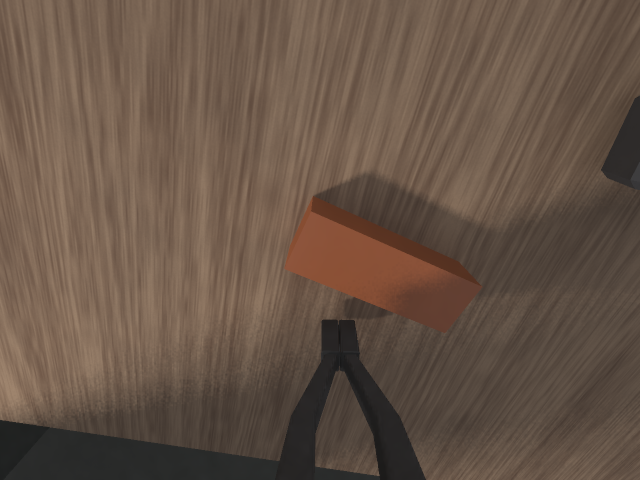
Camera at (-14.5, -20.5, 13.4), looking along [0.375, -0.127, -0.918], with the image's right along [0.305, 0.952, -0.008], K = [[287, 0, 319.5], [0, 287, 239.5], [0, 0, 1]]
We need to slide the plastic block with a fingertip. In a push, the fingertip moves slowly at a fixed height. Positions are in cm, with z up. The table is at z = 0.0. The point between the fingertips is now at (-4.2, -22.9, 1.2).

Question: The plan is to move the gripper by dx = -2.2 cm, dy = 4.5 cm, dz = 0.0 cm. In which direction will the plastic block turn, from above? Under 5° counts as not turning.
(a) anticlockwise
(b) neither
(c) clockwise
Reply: a

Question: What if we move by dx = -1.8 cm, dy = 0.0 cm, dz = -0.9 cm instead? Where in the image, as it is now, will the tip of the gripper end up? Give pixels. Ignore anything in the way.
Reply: (326, 292)

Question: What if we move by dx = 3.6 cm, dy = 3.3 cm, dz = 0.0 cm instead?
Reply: (411, 362)

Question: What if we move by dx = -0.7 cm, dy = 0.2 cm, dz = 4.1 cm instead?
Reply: (342, 385)

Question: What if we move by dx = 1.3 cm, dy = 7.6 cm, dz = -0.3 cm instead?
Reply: (481, 309)
